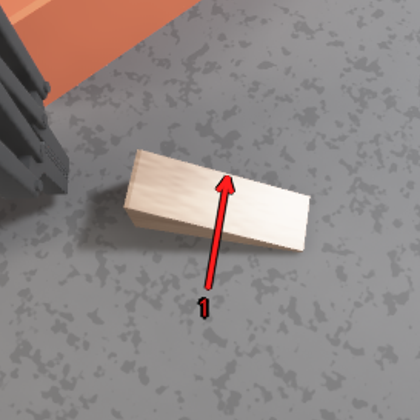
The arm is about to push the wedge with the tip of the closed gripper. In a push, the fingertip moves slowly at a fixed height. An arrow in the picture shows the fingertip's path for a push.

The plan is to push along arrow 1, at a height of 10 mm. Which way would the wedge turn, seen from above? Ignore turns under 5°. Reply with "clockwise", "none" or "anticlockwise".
anticlockwise
